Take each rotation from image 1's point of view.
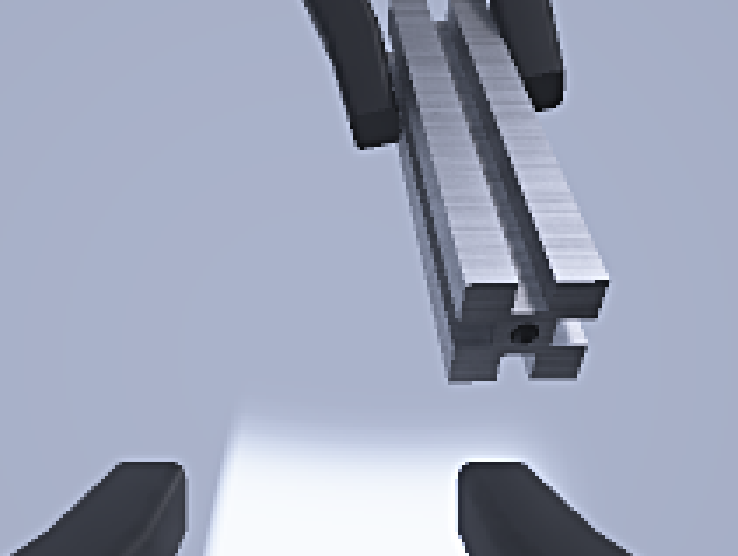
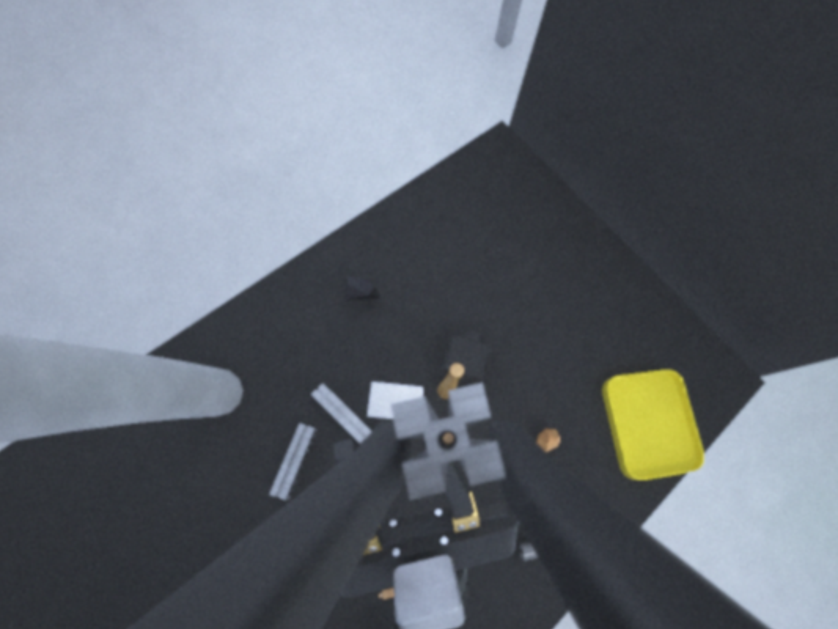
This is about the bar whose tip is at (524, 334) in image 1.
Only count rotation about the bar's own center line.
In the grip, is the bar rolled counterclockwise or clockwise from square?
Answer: clockwise
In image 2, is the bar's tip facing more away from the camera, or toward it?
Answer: away
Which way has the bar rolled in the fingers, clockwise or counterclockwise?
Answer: clockwise
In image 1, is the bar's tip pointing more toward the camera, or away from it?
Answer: toward
